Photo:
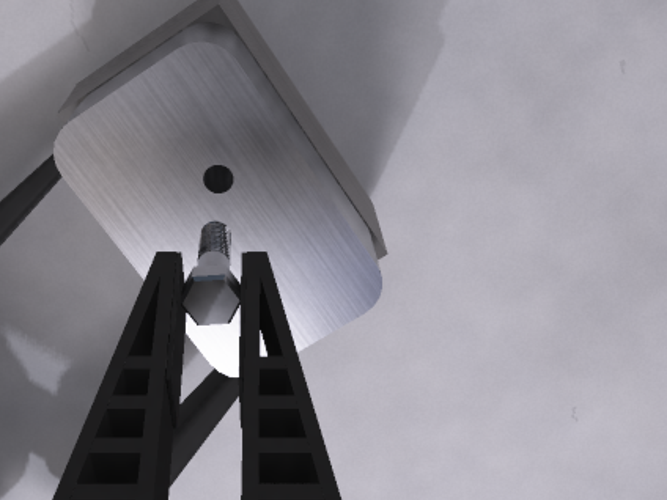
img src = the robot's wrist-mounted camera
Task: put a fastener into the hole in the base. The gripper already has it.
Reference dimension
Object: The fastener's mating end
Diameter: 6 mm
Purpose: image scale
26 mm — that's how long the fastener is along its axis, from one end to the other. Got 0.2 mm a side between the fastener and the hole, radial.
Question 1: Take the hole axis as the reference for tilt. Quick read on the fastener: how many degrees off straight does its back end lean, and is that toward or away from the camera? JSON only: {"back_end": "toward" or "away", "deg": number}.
{"back_end": "away", "deg": 2.5}

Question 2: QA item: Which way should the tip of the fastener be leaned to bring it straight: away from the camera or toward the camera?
The tip should be leaned 2.5° away from the camera.

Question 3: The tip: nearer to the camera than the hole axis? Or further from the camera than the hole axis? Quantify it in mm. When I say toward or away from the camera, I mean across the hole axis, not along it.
further, 3 mm

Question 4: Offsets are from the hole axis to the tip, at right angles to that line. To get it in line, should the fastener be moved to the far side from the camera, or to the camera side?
To the camera side, 3 mm.

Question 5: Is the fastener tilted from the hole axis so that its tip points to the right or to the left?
left

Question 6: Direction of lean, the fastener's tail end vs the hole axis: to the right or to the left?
right
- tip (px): x=215, y=234
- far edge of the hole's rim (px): x=216, y=193
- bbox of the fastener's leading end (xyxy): [200, 220, 231, 247]
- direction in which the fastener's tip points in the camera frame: [-0.02, -0.41, 0.91]
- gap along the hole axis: 23 mm
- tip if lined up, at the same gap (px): x=212, y=220
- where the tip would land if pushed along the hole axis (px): x=221, y=191
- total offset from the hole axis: 3 mm
